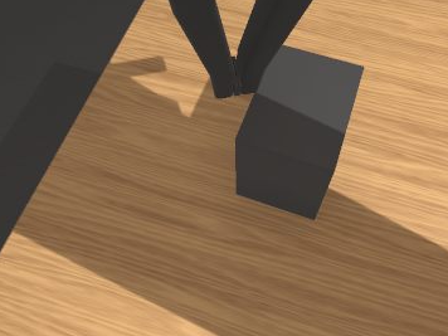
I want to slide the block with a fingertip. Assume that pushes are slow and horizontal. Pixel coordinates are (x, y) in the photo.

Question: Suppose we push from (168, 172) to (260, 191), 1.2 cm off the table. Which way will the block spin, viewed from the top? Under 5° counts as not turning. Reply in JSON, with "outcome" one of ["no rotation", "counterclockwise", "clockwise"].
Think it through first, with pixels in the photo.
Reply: In the photo, it goes mostly right.
The center of mass is at (295, 134). Projected to the push's height, it's at (291, 153).
The push's line passes below the center of mass.
Pushing right, below the center of mass, turns it counterclockwise.
Answer: {"outcome": "counterclockwise"}
